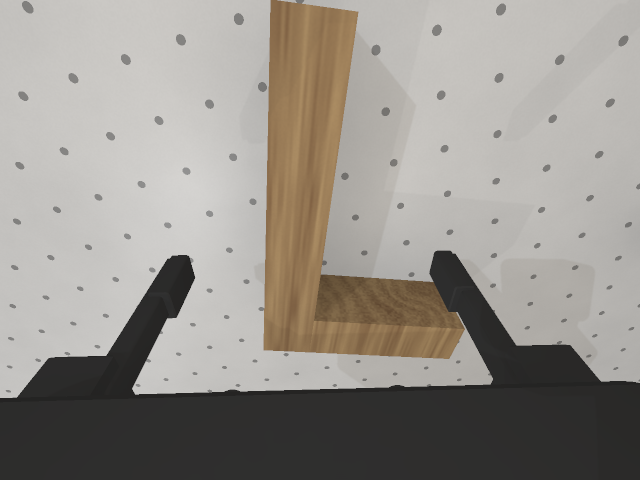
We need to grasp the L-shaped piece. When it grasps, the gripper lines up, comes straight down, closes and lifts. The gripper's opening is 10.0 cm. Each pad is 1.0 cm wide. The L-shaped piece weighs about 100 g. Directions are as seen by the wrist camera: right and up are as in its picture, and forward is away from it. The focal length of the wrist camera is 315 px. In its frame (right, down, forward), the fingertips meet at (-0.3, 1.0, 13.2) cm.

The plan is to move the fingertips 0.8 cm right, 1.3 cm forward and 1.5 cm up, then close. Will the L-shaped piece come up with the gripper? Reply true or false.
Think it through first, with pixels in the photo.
Open fingertips: (222, 231) and (439, 228)
Their height above the table: 1.3 cm
Way in: clear.
The fingers overlap it by 2.1 cm from their tips.
Width at the pads: 2.4 cm
Once gripped, the pads press on it about 5° from head-on.
Weight: about 100 g
Center of mass: (330, 253), 1.8 cm horizontally from the middle of where it's gripped
The pads can hold that.
Answer: true

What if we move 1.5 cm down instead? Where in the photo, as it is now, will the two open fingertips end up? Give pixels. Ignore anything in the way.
(192, 302) and (431, 297)

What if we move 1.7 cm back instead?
(173, 270) and (447, 265)

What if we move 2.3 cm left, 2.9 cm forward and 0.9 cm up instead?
(171, 245) and (367, 241)
